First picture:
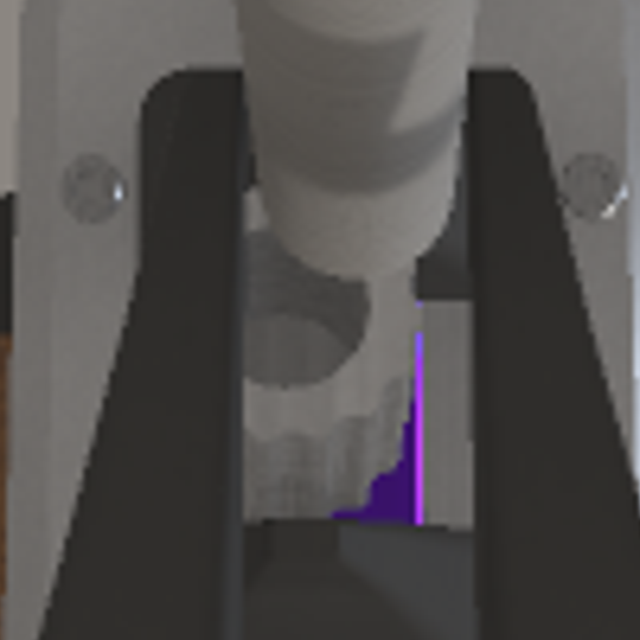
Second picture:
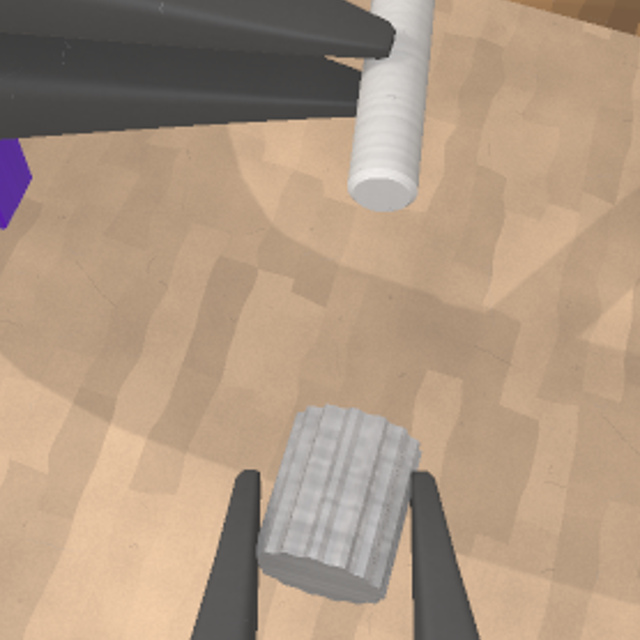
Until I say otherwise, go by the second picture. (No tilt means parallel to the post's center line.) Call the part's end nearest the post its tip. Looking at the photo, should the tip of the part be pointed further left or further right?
It should be pointed further left.
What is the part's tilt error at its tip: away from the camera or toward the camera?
The tip is off by 2° toward the camera.
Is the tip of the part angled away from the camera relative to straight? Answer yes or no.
no
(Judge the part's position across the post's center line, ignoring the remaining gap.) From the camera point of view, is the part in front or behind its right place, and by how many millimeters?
Behind, 3.8 mm
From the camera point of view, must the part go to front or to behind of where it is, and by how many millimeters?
To front, 3.8 mm
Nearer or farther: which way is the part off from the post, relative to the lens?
Farther
